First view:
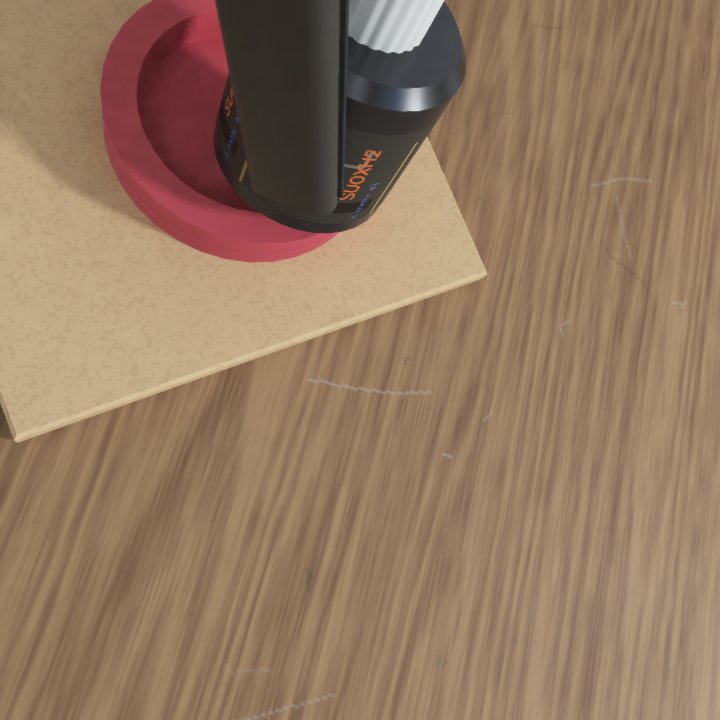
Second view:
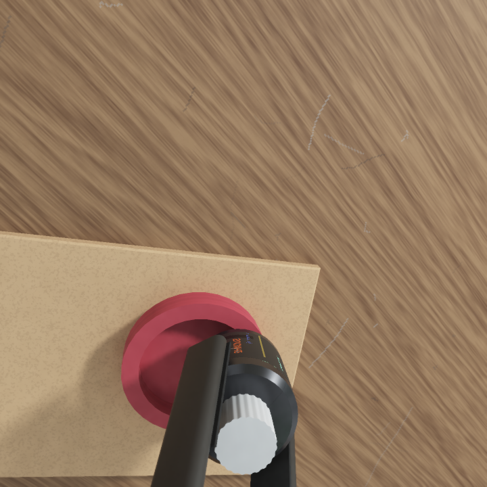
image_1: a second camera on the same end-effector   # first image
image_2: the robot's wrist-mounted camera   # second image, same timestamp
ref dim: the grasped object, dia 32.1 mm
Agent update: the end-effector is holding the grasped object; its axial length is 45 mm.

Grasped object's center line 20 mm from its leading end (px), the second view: (240, 397)
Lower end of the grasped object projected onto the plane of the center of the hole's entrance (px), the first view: (296, 172)
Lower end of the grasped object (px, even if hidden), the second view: (237, 370)
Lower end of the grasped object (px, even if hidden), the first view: (300, 164)
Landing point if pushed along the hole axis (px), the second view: (236, 365)

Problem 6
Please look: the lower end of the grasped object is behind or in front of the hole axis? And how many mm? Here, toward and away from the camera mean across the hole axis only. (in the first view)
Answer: 9 mm in front

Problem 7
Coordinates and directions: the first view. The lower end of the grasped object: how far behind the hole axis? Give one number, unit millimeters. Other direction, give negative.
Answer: -9

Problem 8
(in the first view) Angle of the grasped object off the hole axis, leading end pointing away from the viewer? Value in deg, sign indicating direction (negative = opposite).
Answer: -12

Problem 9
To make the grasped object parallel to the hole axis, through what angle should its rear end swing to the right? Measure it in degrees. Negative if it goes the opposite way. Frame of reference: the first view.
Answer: 0
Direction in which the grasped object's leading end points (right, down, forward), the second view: [-0.06, -0.14, 0.99]
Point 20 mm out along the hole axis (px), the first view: (275, 35)
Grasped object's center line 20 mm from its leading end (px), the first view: (339, 80)
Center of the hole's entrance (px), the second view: (197, 370)
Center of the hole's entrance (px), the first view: (253, 108)
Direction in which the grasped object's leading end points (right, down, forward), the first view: [-0.38, 0.40, 0.84]

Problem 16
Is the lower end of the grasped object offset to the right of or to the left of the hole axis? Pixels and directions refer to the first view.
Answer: Right

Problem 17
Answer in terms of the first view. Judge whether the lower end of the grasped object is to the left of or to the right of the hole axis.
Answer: Right
